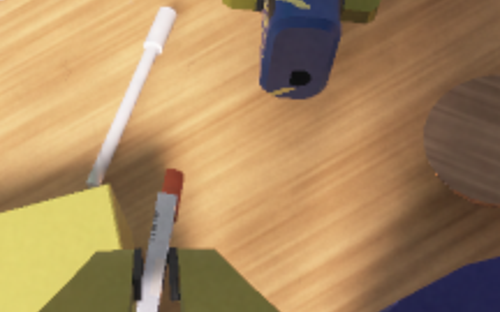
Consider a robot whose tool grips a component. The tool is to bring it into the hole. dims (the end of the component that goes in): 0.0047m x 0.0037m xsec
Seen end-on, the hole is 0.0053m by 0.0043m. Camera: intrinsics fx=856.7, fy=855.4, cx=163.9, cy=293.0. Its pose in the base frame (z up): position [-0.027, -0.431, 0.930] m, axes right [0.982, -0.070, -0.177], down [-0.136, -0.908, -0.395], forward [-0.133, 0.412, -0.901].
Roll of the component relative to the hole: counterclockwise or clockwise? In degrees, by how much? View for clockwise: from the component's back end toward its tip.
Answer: Unclear from this view: probably between 31° clockwise and 7° counterclockwise. A closer look or another angle would help.
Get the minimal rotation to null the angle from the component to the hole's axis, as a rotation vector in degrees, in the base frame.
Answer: [-4, 1, 6]
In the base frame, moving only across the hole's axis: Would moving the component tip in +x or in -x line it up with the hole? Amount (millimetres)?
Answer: 23.4 mm +x
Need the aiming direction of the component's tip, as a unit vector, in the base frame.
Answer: [0.25, 0.96, 0.08]
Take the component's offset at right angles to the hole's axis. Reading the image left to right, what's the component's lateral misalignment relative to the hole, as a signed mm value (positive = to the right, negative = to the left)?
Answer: -23.8 mm
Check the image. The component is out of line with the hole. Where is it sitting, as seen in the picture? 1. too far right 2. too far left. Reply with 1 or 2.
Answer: 2
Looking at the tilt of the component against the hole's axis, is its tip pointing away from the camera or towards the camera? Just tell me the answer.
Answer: towards
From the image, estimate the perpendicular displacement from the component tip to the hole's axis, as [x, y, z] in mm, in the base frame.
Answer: [23.4, -3.6, -2.8]
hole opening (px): (298, 78)
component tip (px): (172, 173)
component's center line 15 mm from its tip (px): (160, 244)
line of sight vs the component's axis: 65°
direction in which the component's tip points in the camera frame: [0.17, -0.94, 0.29]
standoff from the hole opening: 23.3 mm
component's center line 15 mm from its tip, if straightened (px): (166, 242)
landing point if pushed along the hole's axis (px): (181, 74)
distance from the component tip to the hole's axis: 23.8 mm
